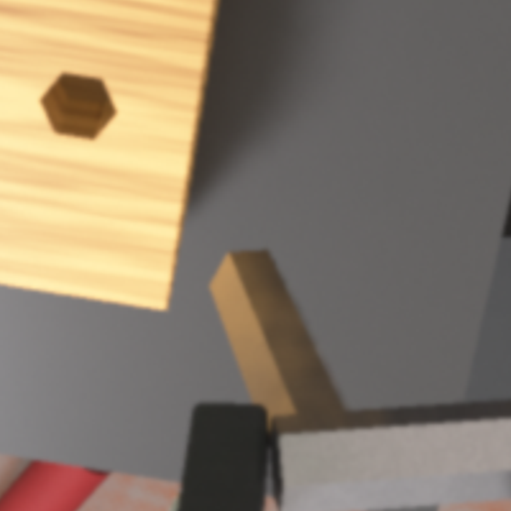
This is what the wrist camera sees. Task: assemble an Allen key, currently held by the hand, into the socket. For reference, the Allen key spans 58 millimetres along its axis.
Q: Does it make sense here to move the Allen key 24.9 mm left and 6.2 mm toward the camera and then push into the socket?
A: Not yet. Swing the Allen key's back end 9° left and 13° away from the camera, pivoting on its tip. Roll it 9° clockwise, as seen from its back end. Then make that move, and push it straight in.
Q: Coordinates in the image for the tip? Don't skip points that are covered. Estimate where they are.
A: (248, 281)
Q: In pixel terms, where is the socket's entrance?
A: (78, 106)
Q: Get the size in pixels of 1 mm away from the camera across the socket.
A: 7.1
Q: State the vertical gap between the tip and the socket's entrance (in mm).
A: 23.8 mm
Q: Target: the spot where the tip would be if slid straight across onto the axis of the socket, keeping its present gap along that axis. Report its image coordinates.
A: (50, 191)
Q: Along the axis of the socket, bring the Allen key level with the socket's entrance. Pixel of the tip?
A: (259, 190)
